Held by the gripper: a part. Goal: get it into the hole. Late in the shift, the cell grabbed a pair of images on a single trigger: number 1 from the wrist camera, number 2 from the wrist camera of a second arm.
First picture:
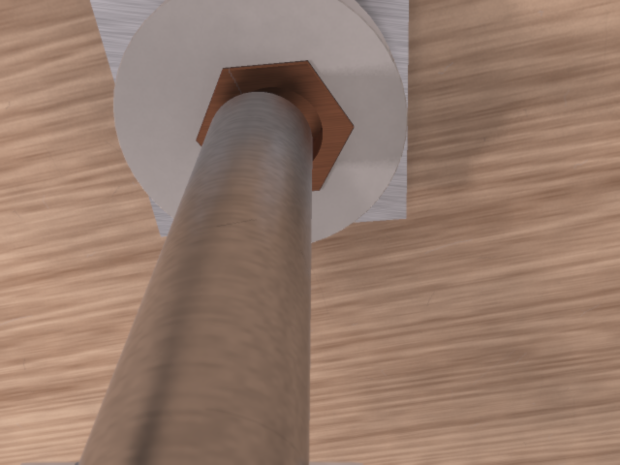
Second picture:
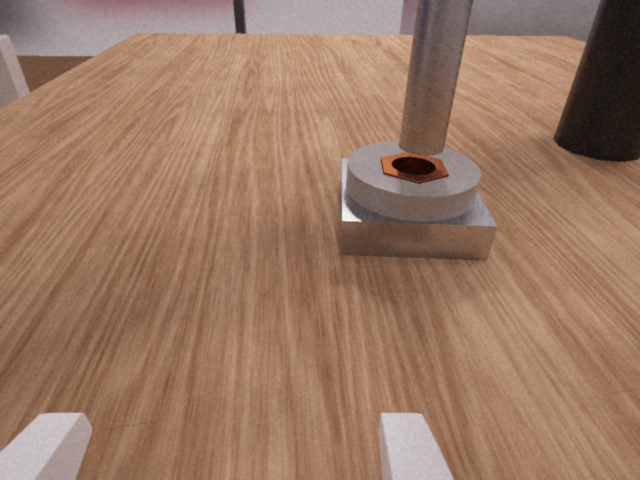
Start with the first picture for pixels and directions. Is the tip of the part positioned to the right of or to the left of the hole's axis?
left
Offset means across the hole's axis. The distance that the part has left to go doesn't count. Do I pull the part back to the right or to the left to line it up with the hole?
right
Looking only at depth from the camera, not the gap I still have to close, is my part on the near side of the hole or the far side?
It's on the near side.
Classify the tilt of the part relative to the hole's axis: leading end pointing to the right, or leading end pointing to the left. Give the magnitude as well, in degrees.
0°
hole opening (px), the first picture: (274, 134)
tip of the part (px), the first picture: (260, 141)
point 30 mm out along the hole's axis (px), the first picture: (267, 188)
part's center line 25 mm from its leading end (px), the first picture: (251, 190)
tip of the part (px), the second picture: (420, 147)
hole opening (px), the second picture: (413, 165)
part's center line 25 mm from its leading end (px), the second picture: (427, 105)
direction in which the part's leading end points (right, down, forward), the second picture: [-0.02, 0.83, 0.56]
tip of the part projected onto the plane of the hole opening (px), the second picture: (418, 163)
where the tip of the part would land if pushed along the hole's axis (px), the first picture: (263, 124)
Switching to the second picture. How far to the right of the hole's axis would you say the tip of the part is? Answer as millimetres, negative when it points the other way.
2.6
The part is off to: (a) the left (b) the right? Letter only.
b
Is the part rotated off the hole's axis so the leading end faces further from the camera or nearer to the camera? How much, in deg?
0°
